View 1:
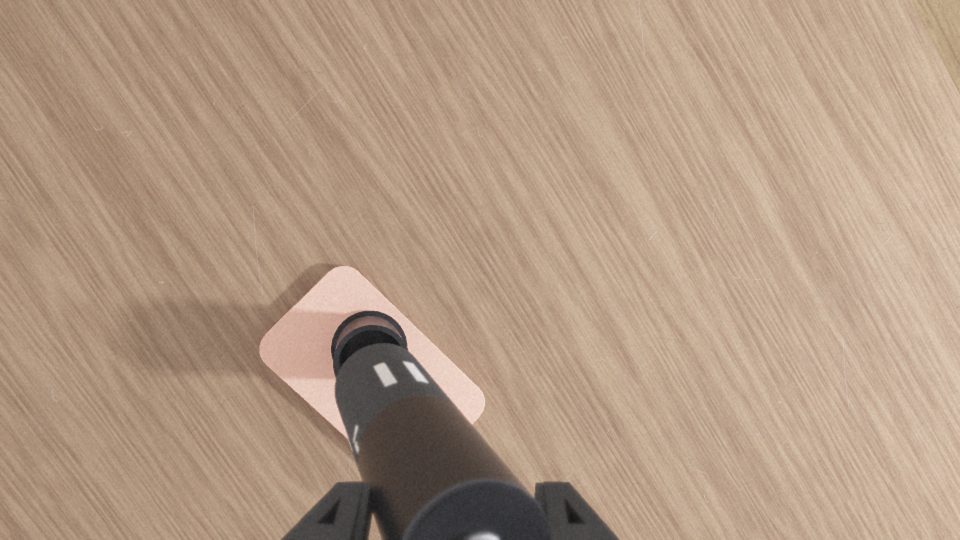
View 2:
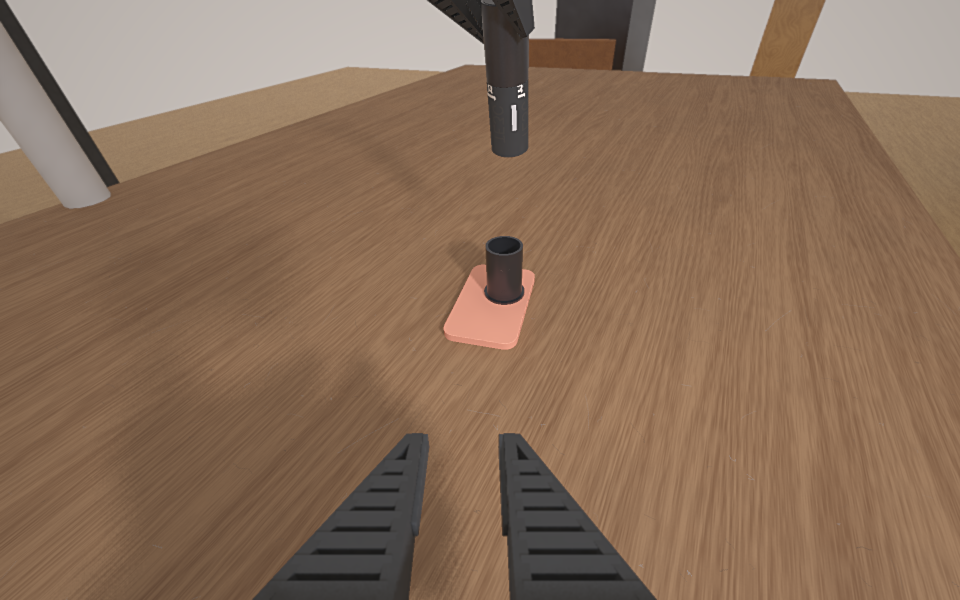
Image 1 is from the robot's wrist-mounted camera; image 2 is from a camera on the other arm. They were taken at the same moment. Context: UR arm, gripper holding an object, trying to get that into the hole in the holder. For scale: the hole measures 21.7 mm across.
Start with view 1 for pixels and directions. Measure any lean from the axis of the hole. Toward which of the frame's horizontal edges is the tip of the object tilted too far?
Toward the top edge
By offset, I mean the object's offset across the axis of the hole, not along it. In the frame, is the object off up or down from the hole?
up
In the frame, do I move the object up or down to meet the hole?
down
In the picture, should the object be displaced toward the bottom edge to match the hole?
Yes
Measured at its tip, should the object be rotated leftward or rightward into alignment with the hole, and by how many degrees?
Rightward, 8°
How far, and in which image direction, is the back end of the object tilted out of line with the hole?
8° to the right
